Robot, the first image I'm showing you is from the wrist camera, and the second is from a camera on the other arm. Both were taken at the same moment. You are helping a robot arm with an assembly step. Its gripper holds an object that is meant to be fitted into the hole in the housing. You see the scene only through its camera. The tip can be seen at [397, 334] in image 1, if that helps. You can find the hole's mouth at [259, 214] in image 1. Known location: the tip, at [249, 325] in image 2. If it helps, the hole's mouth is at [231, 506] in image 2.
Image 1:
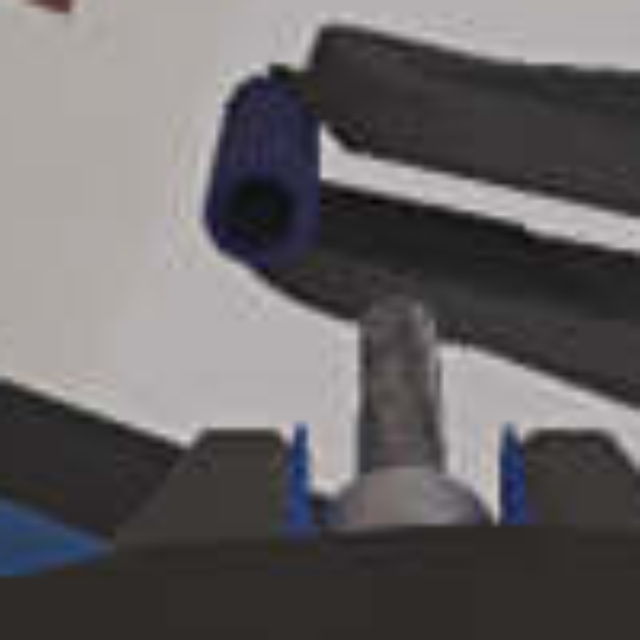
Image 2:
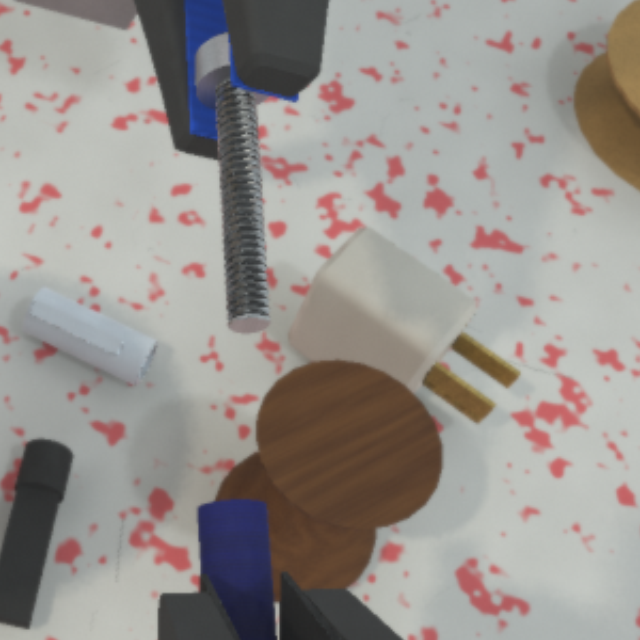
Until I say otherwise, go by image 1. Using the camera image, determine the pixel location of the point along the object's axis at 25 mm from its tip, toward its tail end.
[403, 503]
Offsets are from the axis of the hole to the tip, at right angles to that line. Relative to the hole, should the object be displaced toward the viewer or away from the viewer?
Toward the viewer
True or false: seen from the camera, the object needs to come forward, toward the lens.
True
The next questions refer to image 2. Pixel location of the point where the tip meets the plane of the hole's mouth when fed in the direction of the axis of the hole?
[261, 488]
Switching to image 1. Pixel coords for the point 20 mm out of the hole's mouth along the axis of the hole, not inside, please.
[246, 316]
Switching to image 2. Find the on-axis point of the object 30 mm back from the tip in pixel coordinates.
[235, 96]
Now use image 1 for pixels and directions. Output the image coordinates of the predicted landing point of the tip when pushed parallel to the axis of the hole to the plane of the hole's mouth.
[391, 236]
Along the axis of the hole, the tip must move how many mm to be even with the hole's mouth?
18.8 mm
